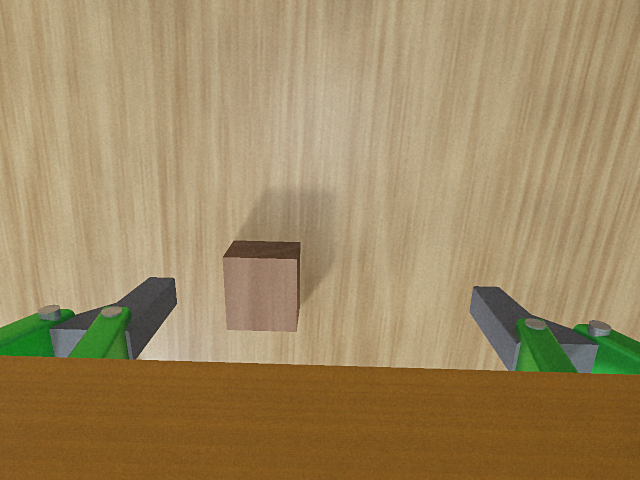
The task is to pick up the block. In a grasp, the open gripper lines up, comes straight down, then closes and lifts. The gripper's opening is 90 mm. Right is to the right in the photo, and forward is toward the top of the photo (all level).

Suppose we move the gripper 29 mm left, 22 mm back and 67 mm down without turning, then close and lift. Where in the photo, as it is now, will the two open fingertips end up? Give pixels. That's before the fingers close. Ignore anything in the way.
(169, 271) and (358, 276)

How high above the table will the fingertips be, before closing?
6 mm

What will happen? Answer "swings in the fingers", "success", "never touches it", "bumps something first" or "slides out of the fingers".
success

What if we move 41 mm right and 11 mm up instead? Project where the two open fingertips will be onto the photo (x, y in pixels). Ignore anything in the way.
(308, 308) and (632, 317)

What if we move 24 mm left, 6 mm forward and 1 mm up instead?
(92, 274) and (392, 282)

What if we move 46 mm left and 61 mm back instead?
(66, 446) and (319, 454)
